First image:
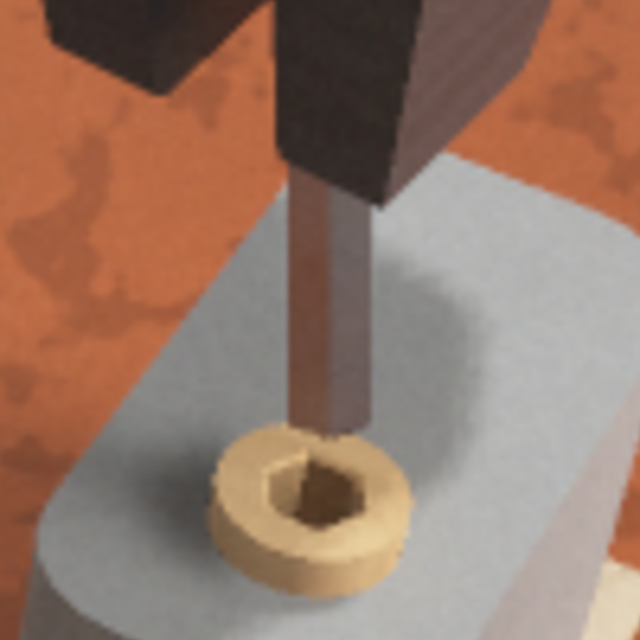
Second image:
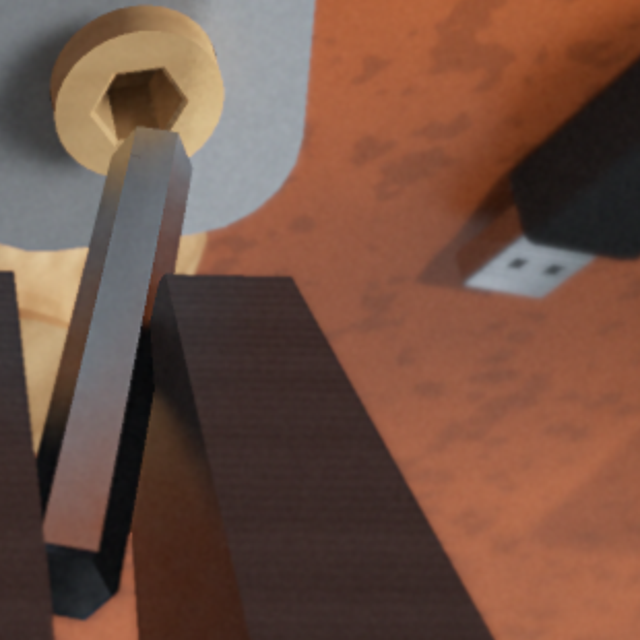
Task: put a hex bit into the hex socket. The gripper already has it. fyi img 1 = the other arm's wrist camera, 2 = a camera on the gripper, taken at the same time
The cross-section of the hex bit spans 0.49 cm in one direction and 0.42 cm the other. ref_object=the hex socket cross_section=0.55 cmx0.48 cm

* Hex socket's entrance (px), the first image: (313, 490)
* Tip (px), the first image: (330, 419)
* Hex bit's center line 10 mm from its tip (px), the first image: (330, 245)
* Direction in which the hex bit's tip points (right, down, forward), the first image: [0.02, 0.85, 0.53]
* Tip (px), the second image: (152, 159)
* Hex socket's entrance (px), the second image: (139, 107)
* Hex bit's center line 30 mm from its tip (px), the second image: (86, 473)
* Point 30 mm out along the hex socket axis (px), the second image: (219, 460)
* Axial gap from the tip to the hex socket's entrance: 5 mm
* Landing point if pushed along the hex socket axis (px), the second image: (140, 108)
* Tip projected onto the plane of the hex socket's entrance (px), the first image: (314, 492)

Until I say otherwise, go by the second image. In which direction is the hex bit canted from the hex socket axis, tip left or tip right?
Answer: Right

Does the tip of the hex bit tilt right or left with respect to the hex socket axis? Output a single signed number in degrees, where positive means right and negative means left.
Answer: 12

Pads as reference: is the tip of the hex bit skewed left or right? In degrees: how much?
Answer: Right, 13°

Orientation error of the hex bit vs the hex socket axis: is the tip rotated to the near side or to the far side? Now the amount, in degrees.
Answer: Far side, 11°

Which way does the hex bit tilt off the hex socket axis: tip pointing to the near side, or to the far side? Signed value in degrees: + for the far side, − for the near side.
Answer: 11

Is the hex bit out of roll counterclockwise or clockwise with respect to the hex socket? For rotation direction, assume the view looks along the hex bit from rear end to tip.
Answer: Clockwise

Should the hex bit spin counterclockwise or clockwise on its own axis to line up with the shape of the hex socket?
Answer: Counterclockwise
